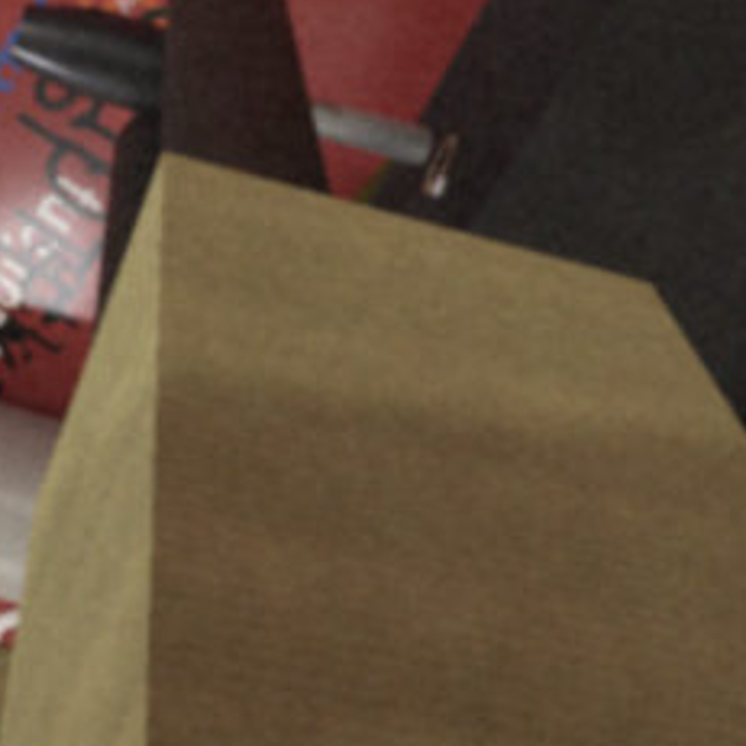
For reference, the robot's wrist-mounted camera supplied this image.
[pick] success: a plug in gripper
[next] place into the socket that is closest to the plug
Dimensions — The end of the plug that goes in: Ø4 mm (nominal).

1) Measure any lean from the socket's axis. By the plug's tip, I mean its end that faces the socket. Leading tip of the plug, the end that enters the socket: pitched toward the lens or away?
Away
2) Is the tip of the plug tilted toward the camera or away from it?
away
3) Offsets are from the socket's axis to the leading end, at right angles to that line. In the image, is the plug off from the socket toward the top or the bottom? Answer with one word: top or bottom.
top
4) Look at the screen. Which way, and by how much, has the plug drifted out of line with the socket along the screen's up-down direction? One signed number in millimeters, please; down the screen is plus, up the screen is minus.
-0.9 mm
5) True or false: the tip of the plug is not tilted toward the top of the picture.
False
